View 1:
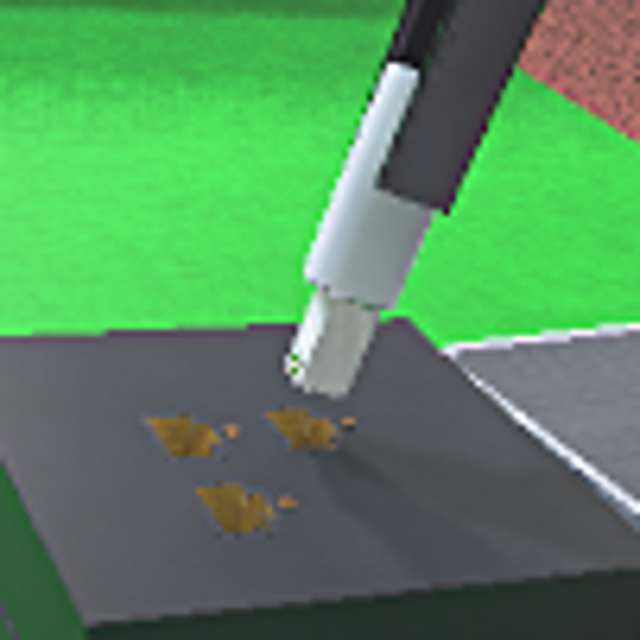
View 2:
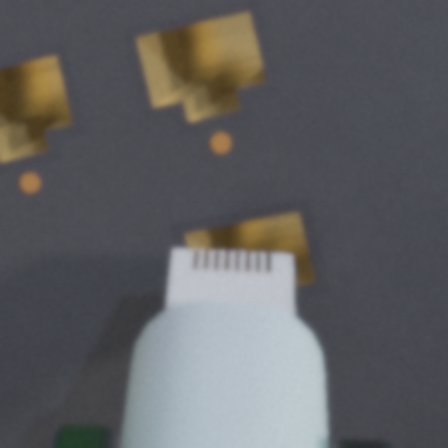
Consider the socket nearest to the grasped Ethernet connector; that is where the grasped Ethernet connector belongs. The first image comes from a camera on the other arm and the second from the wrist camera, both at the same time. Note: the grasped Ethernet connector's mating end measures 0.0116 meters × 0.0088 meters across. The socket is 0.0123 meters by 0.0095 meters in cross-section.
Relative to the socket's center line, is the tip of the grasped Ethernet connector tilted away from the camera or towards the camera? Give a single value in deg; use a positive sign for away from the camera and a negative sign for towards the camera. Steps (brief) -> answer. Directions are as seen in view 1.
If it were straight, the grasped Ethernet connector would be seen about 64° from end-on
It's seen about 80° from end-on
Its rear end leans 80 - 64 = 16° away from the camera, so its tip points towards the camera
Final answer: -16

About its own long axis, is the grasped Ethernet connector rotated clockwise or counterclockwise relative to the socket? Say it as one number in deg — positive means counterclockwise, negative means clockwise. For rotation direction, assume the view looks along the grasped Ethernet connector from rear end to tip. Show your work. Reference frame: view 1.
Across its tip, its midline runs from (284, 374) to (335, 391)
Matched to the socket, that would run from (287, 377) to (332, 388)
So it's rolled about 18° clockwise
Final answer: -18

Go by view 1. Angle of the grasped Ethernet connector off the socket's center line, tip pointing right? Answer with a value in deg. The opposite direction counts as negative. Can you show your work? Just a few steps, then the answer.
Tip at (309, 383)
30 mm back along its center line: (386, 199)
If it were straight, that would be at (349, 200)
The difference has a component of 35.8 px right
At about 6.78 px/mm, that's 35.8 / 6.78 = 5.3 mm
Its rear end leans asin(5.3 / 30) = 10° that way, so its tip points left
Final answer: -10
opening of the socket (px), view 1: (300, 428)
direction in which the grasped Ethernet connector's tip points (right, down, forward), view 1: [-0.32, 0.87, 0.37]
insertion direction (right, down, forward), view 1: [-0.10, 0.81, 0.58]
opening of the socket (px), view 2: (249, 258)
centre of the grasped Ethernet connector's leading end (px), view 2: (231, 280)
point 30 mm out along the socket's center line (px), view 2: (174, 354)
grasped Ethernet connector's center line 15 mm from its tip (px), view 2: (227, 368)
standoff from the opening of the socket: 8.2 mm
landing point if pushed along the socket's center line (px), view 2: (249, 257)
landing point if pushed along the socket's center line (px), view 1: (300, 428)

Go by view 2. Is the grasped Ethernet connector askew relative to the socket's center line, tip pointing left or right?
left

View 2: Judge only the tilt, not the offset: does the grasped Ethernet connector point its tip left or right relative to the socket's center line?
left
